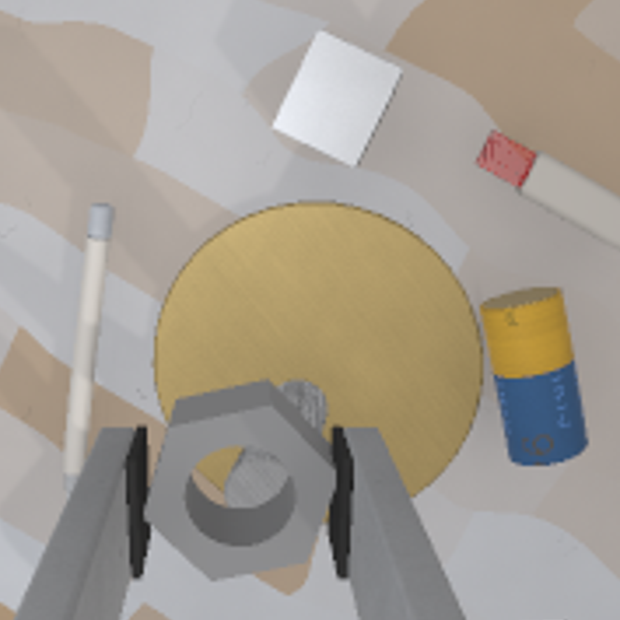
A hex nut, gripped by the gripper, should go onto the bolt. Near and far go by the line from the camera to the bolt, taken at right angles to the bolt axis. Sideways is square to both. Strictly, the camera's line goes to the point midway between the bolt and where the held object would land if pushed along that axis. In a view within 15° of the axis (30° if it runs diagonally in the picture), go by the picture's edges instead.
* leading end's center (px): [240, 463]
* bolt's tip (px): [262, 495]
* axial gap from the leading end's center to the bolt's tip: 32.5 mm
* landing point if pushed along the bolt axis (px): [265, 414]
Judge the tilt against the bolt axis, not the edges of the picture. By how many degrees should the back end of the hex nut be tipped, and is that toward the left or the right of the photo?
10.1°, toward the left.
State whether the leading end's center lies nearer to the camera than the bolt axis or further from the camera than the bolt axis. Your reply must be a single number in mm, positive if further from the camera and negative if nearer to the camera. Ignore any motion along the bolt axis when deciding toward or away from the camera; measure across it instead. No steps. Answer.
-19.7
